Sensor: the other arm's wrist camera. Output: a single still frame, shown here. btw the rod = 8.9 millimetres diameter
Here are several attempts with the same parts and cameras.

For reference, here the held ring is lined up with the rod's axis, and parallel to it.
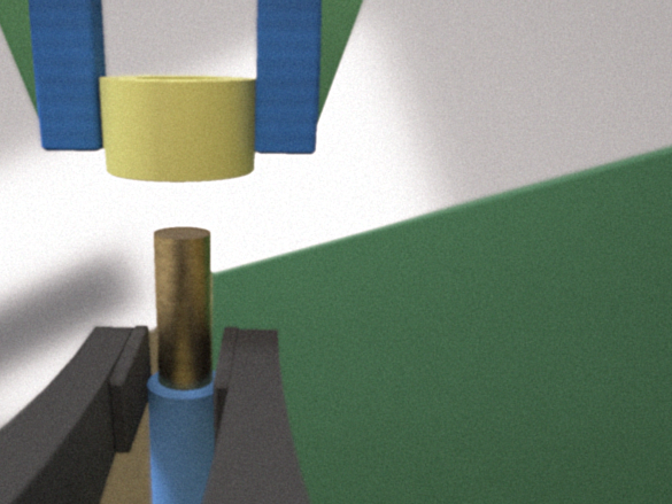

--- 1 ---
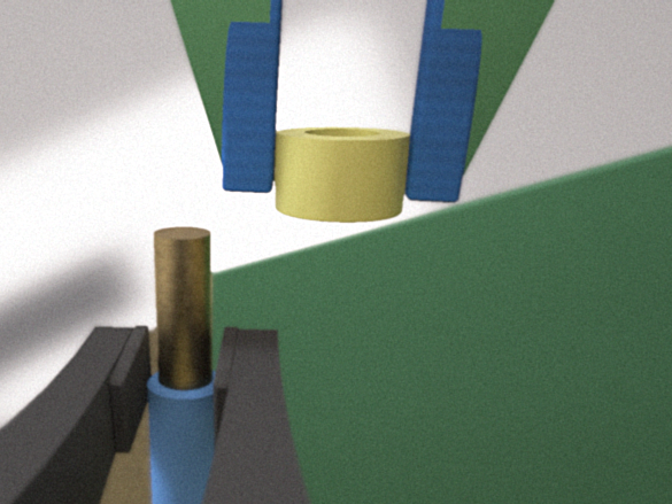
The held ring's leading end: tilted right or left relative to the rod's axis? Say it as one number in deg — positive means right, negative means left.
0

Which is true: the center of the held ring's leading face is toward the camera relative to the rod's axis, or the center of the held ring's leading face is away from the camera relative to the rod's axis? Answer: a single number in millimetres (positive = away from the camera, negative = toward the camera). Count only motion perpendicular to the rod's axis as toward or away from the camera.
17.1

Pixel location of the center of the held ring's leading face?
(337, 209)

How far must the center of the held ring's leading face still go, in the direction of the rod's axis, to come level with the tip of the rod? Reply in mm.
0.2 mm

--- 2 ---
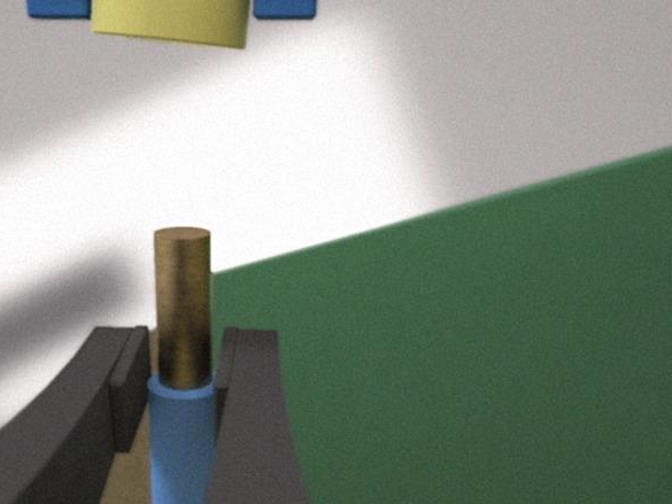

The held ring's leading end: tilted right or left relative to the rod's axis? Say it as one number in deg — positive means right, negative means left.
-6

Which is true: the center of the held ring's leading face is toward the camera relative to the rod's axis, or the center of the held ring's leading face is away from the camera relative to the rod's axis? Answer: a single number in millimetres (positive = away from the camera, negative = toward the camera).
3.6

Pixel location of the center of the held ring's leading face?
(169, 42)

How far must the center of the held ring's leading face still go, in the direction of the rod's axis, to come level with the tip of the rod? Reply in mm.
26.3 mm

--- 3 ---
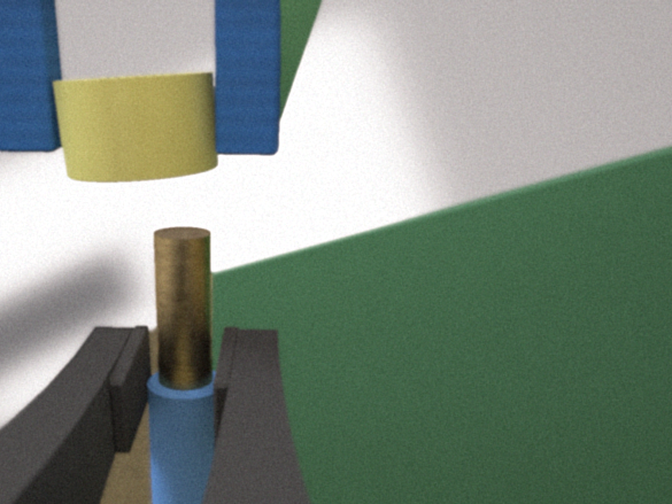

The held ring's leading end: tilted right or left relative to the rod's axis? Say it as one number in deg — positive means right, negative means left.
3

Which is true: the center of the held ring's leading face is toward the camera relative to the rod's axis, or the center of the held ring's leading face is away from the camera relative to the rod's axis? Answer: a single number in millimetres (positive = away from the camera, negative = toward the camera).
-1.7

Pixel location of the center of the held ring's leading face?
(143, 171)

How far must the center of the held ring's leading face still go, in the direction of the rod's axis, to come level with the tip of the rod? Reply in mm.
9.3 mm

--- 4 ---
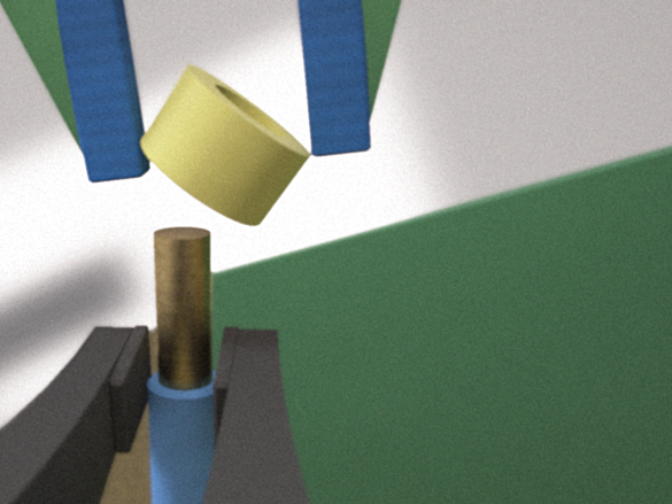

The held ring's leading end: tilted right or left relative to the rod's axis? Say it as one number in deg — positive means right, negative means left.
-34

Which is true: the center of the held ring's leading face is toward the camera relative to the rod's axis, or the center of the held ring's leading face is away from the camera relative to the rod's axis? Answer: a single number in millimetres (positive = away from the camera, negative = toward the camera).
2.6

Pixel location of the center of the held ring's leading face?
(201, 183)

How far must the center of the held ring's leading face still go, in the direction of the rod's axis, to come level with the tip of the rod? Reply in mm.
6.8 mm

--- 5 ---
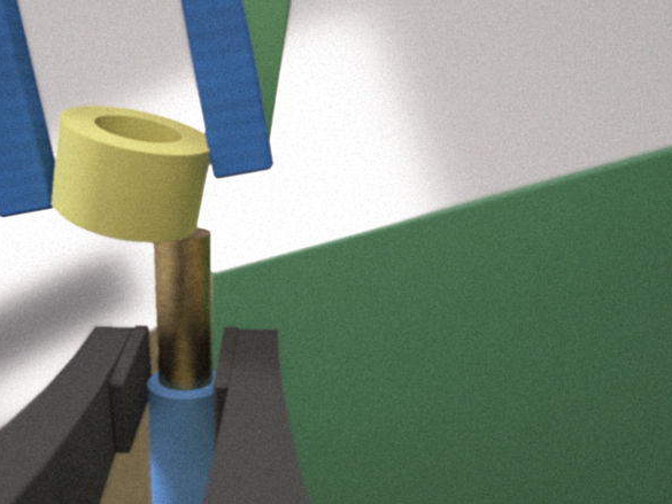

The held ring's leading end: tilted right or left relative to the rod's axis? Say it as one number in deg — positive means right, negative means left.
-11

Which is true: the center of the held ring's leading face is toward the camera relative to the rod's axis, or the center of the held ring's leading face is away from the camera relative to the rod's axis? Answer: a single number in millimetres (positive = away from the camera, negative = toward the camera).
1.4

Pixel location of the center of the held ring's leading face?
(126, 213)

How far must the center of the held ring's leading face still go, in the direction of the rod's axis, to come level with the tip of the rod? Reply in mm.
2.7 mm

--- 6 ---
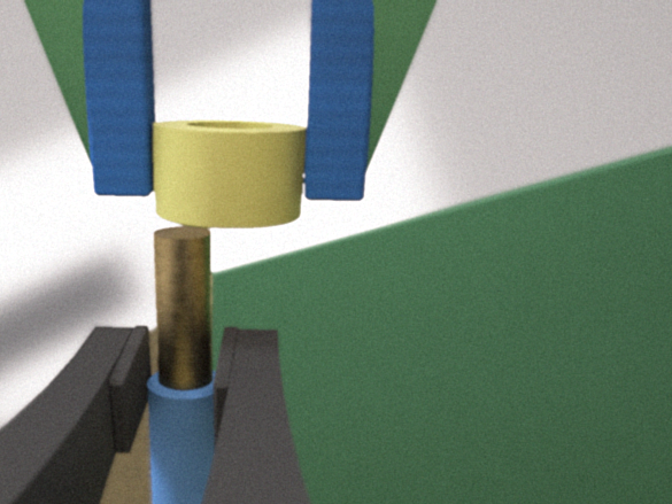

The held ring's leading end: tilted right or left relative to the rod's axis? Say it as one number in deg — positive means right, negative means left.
-1

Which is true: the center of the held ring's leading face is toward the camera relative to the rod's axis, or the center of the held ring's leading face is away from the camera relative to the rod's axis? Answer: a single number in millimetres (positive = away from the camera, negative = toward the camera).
-0.6

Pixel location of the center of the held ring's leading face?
(228, 214)

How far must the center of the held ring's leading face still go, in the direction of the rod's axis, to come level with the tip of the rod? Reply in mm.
2.8 mm
